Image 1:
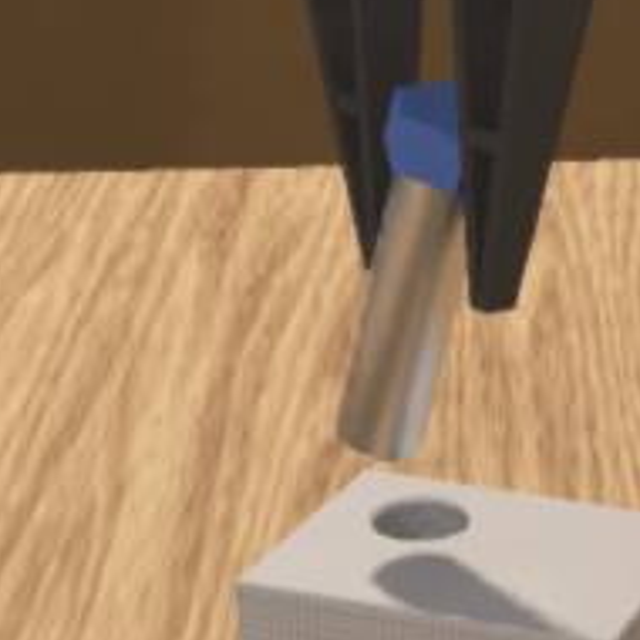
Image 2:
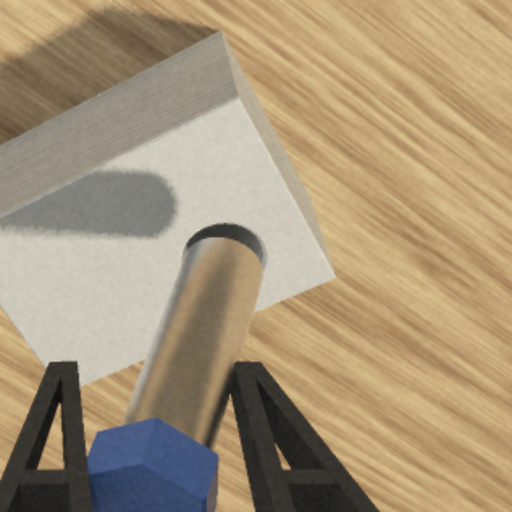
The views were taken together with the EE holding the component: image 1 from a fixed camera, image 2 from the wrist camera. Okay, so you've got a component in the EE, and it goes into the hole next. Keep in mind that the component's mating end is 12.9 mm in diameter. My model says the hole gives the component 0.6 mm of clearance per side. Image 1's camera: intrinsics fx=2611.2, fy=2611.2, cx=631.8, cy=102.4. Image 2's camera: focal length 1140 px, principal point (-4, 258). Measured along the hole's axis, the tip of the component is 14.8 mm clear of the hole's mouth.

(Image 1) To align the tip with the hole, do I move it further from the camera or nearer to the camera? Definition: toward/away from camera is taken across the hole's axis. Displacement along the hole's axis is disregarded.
further
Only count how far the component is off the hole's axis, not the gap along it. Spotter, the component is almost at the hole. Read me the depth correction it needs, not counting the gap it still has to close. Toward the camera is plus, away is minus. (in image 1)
-6.0 mm
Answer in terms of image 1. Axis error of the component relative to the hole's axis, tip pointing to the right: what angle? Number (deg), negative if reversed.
-14
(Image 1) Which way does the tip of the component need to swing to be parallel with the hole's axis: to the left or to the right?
right
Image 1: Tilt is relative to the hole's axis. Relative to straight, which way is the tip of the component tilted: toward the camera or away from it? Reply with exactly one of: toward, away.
away
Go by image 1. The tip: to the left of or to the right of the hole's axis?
left
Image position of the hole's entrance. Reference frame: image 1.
(421, 518)
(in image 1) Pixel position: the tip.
(376, 441)
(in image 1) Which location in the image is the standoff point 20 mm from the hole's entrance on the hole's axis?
(417, 388)
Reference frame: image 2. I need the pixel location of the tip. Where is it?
(224, 264)
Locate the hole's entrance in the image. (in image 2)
(222, 259)
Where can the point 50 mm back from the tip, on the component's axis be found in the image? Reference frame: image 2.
(148, 493)
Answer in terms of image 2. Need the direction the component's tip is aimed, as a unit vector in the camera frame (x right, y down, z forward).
[0.34, -0.59, 0.73]
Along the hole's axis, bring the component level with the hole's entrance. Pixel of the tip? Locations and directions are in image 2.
(216, 218)
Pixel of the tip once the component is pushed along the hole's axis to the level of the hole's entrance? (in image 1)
(380, 538)
